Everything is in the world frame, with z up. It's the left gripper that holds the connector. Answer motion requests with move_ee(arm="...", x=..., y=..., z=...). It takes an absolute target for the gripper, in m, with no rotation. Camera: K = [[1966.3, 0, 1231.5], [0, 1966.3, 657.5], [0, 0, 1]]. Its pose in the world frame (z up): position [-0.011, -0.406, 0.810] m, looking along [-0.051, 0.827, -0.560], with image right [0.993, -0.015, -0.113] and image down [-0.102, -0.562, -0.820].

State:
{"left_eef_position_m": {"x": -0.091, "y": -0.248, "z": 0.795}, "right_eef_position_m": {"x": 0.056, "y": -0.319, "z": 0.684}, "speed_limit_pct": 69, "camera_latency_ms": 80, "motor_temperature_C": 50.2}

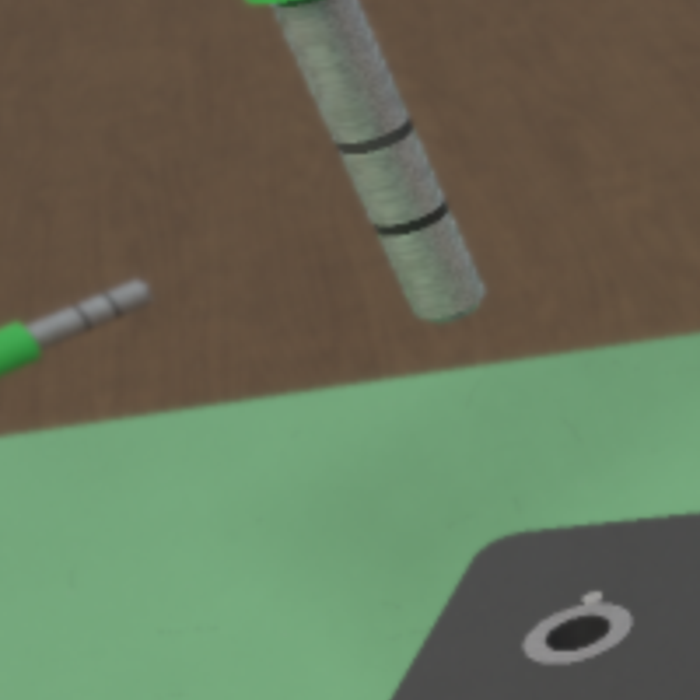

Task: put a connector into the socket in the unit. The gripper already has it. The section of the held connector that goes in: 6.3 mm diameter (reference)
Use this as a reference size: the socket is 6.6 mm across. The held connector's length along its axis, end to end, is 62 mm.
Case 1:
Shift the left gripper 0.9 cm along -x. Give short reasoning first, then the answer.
Now at {"x": -0.091, "y": -0.248, "z": 0.795}
Move by {"x": -0.009, "y": 0.000, "z": 0.000}
x: -0.091 - 0.009 = -0.100
y: -0.248 + 0.000 = -0.248
z: 0.795 + 0.000 = 0.795
So: move_ee(arm="left", x=-0.100, y=-0.248, z=0.795)
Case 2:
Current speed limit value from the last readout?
69%
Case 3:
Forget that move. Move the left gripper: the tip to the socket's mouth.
move_ee(arm="left", x=-0.090, y=-0.248, z=0.760)
